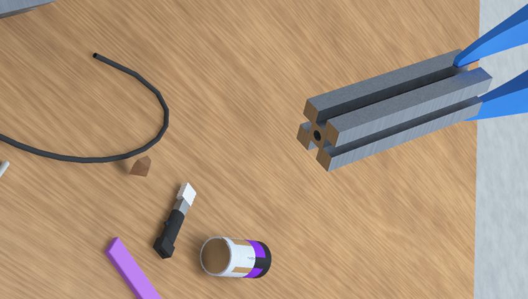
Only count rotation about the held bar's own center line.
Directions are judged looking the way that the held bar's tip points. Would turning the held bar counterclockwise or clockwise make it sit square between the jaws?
clockwise

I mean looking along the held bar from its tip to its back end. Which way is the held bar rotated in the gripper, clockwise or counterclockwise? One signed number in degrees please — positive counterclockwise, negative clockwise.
-12

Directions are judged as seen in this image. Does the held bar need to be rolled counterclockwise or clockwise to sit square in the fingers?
counterclockwise

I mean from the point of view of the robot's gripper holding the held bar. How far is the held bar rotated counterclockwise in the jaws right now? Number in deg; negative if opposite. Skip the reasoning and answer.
12
